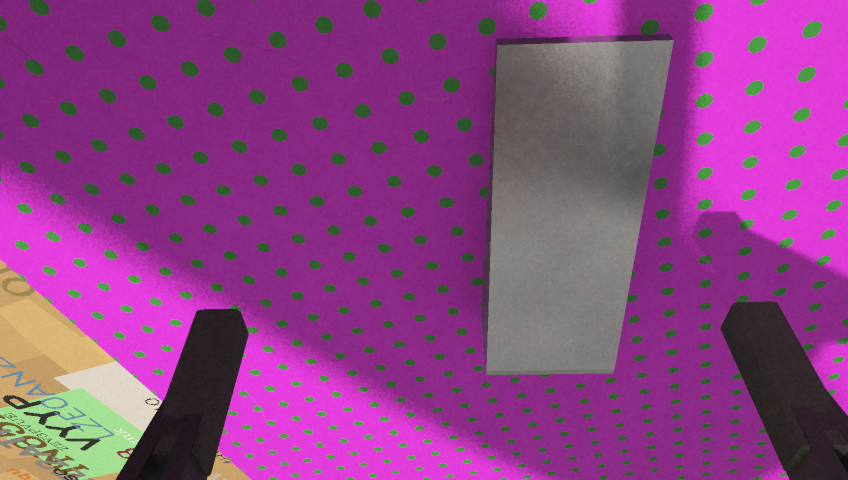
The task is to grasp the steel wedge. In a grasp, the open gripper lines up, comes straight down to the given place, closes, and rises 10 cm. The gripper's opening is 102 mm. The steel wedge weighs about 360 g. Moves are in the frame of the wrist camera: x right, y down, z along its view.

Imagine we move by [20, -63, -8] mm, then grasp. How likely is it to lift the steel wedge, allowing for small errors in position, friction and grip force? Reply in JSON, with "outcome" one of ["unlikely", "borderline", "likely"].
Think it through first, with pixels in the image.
Open fingertips: [333, 16] and [844, 5]
Their height above the table: 6 mm
Way in: clear.
Between the pads: nothing. They close 20 mm to the side of it.
Answer: {"outcome": "unlikely"}
